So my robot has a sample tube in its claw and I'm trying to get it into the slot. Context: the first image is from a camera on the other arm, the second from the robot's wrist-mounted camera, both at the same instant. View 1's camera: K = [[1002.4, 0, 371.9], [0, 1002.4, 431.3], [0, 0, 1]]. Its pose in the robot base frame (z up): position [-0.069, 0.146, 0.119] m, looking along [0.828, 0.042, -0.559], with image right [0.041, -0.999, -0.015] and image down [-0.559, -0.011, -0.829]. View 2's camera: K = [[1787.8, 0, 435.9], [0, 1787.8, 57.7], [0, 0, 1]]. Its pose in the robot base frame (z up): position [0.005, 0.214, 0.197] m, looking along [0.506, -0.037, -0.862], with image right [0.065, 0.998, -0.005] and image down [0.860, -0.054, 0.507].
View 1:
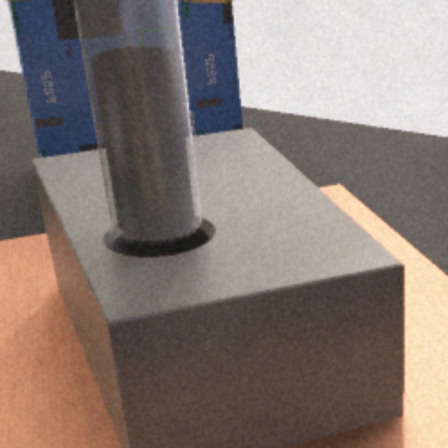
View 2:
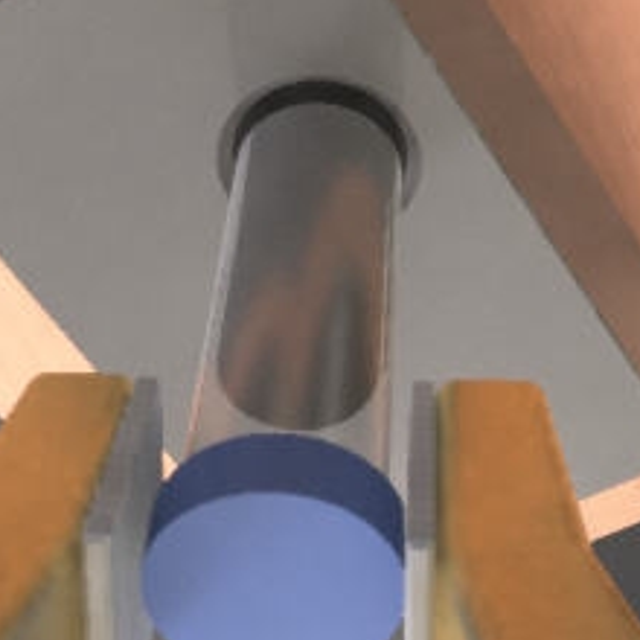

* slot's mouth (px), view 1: x=159, y=234
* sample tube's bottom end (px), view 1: x=157, y=228
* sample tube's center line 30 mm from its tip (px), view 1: x=134, y=62
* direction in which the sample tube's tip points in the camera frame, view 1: [0.01, 0.83, 0.56]
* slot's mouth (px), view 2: x=319, y=162
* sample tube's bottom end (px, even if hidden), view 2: x=319, y=167
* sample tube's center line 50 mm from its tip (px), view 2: x=280, y=530
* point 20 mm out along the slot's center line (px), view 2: x=305, y=283
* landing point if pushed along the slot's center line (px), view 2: x=320, y=160
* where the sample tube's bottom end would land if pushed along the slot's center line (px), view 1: x=158, y=234
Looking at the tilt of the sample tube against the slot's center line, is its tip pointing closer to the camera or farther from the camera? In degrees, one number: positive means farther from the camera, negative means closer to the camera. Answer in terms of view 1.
-0.2
